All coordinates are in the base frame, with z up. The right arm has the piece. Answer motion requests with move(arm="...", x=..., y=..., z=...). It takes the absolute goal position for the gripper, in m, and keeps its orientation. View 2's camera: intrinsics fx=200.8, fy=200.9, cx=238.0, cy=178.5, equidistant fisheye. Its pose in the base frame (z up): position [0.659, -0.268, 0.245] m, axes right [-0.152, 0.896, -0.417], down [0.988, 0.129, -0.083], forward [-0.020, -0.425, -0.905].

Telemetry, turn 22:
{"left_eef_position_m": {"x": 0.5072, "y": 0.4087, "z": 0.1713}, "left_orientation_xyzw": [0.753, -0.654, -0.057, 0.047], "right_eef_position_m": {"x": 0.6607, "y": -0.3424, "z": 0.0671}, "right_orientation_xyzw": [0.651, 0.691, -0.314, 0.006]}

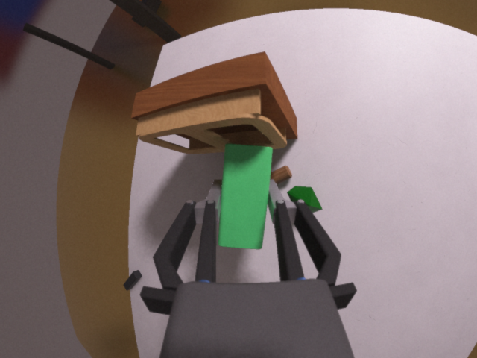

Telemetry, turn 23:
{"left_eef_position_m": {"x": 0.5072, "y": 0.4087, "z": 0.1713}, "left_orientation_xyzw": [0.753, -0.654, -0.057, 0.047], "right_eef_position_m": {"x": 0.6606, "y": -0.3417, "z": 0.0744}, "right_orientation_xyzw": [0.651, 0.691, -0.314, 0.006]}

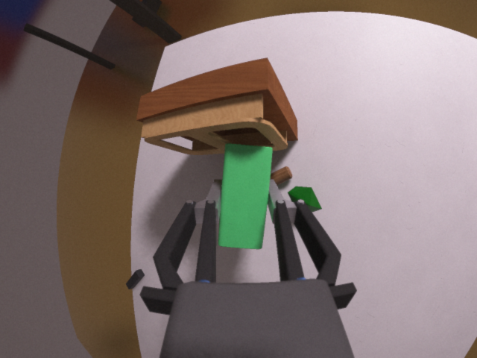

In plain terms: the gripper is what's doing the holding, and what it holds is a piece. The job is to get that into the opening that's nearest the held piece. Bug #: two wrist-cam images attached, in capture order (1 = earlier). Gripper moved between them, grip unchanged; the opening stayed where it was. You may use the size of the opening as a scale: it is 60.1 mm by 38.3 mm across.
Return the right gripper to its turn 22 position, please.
move(arm="right", x=0.6607, y=-0.3424, z=0.0671)
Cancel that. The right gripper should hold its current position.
move(arm="right", x=0.6606, y=-0.3417, z=0.0744)
